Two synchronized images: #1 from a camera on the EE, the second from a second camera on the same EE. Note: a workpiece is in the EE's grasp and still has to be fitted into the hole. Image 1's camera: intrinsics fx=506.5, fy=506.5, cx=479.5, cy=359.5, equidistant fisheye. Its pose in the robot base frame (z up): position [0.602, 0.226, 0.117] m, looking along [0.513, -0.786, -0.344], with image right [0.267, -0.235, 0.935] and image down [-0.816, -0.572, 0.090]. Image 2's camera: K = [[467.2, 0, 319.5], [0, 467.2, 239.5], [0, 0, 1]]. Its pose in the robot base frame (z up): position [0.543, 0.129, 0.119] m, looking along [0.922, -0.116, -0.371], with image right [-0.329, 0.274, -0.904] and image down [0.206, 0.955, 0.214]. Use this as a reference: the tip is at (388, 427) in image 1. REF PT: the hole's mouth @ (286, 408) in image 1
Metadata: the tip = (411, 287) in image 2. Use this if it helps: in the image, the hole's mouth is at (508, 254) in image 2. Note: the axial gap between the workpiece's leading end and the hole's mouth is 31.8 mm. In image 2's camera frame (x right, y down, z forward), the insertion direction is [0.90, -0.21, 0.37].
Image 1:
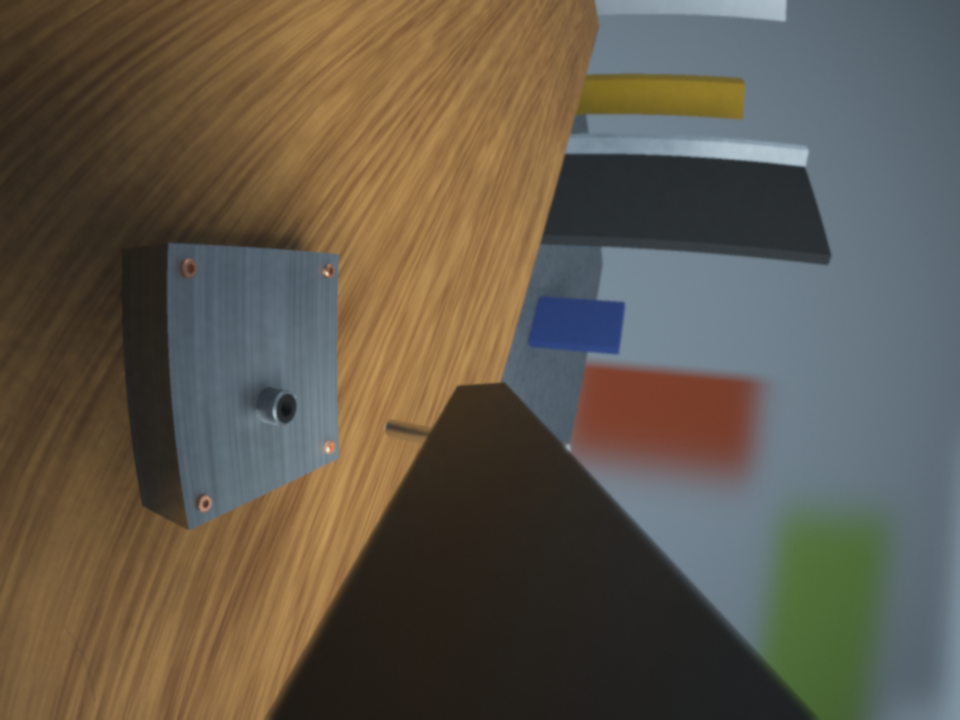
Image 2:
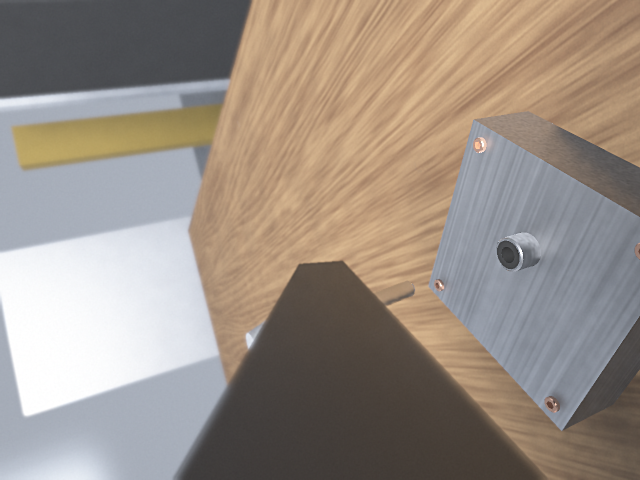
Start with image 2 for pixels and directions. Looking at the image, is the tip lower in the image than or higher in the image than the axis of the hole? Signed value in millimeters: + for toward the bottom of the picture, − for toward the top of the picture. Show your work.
Tip at (411, 287), hole at (508, 254)
Gap along the axis ≈ 31.8 mm
Pushed straight in, it lands at (510, 257)
Its miss has a component of 3.3 px toward the bottom of the picture
Scale that way ≈ 3.78 px/mm
Offset = 3.3 / 3.78 = 0.9 mm
So: 0.9
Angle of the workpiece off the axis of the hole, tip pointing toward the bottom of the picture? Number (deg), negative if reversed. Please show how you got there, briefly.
Tip at (411, 287)
10 mm back along its center line: (377, 300)
If it were straight, that would be at (375, 298)
The difference has a component of 2.7 px toward the bottom of the picture
At about 4.34 px/mm, that's 2.7 / 4.34 = 0.6 mm
Its rear end leans asin(0.6 / 10) = 3° that way, so its tip points toward the top of the picture
So: -3
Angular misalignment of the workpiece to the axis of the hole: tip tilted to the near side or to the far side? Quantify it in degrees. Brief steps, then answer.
Tip at (411, 287)
10 mm back along its center line: (377, 300)
If it were straight, that would be at (375, 298)
The difference has a component of 1.1 px to the near side
At about 1.92 px/mm, that's 1.1 / 1.92 = 0.6 mm
Its rear end leans asin(0.6 / 10) = 3° that way, so its tip points to the far side
So: Far side, 3°
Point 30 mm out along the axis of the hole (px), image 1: (383, 426)
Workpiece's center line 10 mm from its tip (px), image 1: (425, 435)
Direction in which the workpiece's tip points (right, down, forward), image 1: [-0.90, -0.10, 0.42]
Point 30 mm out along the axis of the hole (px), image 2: (415, 282)
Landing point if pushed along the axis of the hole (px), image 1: (284, 408)
